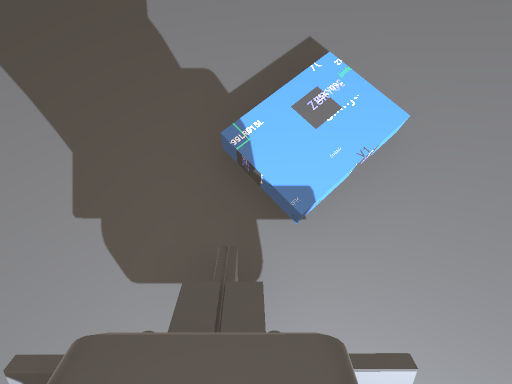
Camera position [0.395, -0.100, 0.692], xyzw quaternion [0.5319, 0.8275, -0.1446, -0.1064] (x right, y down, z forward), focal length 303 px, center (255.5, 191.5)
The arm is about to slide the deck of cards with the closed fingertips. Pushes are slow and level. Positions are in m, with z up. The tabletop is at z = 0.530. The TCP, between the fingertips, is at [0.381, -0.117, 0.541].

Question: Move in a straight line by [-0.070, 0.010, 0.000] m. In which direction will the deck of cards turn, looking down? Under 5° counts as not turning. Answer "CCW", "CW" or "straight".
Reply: straight

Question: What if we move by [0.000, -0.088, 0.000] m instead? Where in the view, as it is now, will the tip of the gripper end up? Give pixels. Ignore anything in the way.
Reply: [77, 192]

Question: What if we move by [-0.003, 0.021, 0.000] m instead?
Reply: [270, 276]
